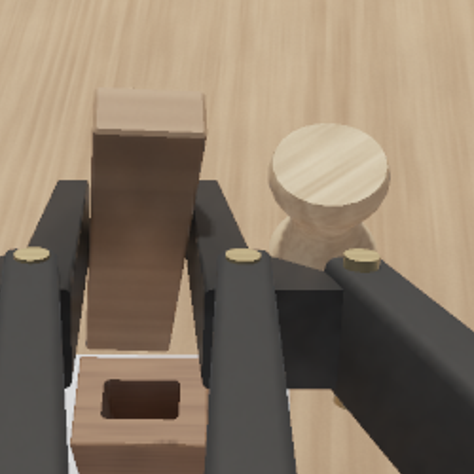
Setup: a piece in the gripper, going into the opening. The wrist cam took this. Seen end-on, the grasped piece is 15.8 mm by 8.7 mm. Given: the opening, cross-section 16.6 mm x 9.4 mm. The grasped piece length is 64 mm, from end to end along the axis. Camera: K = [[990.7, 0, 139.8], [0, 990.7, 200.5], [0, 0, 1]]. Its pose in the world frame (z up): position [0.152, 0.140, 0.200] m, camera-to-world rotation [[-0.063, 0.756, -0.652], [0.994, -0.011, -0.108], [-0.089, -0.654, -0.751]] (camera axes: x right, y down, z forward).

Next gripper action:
Swing the piece's top 8 degrees left and 6 degrees away from the camera, pivoting on its lower end. Twist it 3 degrees clockwise, as seen from its top. Move the piece 1 mm away from the camera. Then push it straight in.
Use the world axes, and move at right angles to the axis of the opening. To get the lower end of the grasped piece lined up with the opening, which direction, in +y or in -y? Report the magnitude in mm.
0 mm
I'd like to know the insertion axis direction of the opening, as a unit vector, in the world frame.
[0.00, 0.00, -1.00]
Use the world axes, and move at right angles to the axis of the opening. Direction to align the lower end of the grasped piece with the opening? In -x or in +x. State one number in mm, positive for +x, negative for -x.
-1
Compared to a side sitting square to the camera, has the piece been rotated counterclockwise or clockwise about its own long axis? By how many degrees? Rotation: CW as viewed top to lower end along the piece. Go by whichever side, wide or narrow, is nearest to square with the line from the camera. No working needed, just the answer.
counterclockwise, 5 degrees
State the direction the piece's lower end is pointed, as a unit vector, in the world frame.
[-0.08, -0.15, -0.99]
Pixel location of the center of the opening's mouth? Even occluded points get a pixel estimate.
(140, 399)
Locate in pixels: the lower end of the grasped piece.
(127, 331)
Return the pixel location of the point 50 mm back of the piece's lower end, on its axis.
(143, 171)
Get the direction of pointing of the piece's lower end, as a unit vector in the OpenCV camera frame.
[-0.06, 0.59, 0.81]
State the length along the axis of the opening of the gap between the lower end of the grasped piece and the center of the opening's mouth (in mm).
28 mm
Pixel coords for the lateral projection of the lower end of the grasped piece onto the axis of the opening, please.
(128, 326)
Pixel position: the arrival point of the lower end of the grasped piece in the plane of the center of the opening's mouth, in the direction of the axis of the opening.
(140, 404)
